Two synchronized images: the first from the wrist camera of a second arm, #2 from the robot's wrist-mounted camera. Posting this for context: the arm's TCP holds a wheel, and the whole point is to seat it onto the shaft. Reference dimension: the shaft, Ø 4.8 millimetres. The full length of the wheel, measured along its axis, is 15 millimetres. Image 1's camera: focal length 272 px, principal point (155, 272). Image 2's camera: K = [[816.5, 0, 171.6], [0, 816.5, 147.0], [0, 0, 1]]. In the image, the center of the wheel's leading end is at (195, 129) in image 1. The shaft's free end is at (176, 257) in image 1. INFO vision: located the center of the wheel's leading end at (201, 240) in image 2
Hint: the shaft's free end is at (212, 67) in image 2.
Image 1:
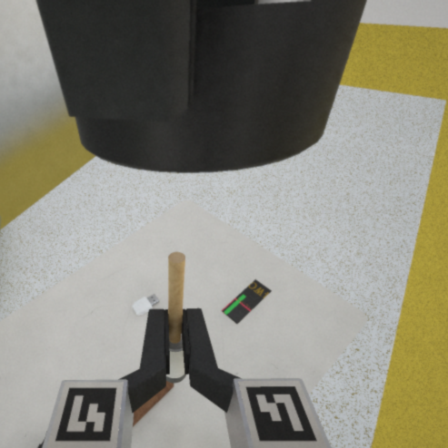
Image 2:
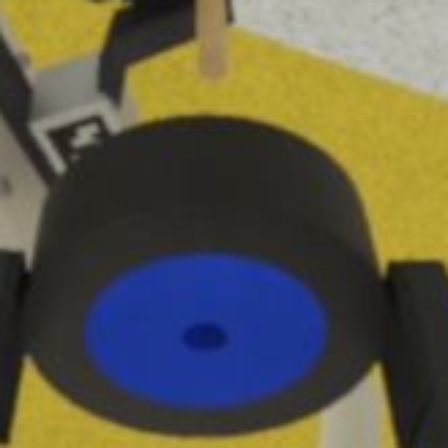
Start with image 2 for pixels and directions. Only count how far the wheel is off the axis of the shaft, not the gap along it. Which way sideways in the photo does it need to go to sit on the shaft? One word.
right

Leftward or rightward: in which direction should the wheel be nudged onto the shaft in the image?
Rightward

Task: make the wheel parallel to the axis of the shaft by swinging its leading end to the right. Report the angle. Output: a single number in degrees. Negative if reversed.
1

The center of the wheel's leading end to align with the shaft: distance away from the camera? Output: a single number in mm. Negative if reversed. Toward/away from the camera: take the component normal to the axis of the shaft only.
-3.3

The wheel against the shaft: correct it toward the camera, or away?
toward the camera

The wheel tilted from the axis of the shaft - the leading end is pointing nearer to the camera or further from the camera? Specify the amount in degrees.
further, 2°

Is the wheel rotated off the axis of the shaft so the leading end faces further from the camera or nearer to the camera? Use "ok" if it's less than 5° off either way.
ok

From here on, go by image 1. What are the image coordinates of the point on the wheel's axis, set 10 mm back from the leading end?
(197, 60)

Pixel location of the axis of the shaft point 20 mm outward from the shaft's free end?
(178, 188)

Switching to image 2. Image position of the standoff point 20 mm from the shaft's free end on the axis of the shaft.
(215, 153)

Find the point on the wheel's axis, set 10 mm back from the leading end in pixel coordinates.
(203, 301)

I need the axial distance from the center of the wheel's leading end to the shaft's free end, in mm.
32.9 mm

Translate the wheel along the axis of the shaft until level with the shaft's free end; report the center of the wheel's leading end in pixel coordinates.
(200, 85)

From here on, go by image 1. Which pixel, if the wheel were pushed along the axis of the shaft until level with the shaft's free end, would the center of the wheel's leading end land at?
(186, 264)

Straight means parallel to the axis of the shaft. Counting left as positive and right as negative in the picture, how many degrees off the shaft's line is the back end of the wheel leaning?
2°
